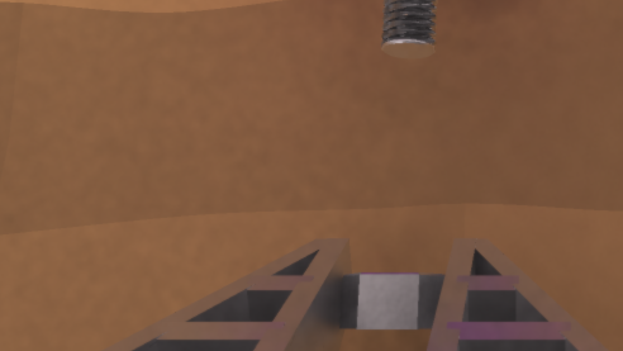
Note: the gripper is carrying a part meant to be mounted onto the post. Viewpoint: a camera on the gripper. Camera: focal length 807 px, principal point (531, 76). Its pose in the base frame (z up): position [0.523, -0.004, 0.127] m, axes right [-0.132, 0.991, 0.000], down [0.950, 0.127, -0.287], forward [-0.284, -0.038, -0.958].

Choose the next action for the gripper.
It's lined up and straight, so push it straight on.
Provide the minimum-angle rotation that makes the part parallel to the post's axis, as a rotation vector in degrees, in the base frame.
[0, 0, 0]
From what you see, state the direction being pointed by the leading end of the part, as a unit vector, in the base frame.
[-0.99, -0.13, 0.00]
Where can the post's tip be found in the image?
(408, 50)
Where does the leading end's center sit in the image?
(397, 274)
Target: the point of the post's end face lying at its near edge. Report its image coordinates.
(408, 42)
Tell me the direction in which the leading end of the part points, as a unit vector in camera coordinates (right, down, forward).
[0.00, -0.96, 0.29]
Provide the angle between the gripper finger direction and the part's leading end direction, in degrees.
55°
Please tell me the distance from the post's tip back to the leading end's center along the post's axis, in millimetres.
31.2 mm
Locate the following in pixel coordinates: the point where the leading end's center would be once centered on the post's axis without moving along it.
(398, 274)
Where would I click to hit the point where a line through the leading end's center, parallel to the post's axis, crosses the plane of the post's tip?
(408, 50)
